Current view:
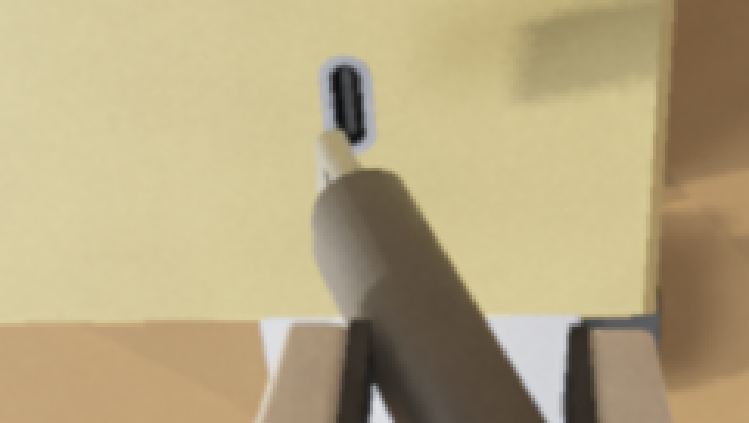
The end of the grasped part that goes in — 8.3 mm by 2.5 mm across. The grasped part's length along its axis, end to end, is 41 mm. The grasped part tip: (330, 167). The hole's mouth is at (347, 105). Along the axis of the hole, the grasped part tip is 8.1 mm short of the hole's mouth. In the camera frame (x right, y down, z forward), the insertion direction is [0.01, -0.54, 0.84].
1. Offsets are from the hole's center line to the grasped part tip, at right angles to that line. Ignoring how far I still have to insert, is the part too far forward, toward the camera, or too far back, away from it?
It's too far back.

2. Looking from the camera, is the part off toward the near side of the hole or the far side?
Far side

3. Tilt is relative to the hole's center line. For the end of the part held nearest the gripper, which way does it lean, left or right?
right

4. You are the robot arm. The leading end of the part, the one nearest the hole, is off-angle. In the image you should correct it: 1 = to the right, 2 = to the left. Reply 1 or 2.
1

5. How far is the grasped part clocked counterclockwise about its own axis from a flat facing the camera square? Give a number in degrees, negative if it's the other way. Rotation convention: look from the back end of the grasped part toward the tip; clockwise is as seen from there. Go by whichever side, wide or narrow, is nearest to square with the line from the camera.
-19

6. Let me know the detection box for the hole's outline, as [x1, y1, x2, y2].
[328, 64, 366, 145]

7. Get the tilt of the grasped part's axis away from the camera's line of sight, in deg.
41°

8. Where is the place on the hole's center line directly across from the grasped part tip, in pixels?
(338, 160)

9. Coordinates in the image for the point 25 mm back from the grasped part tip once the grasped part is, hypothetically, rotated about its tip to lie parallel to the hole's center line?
(289, 393)

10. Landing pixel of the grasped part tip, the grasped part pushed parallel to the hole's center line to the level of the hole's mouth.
(340, 112)
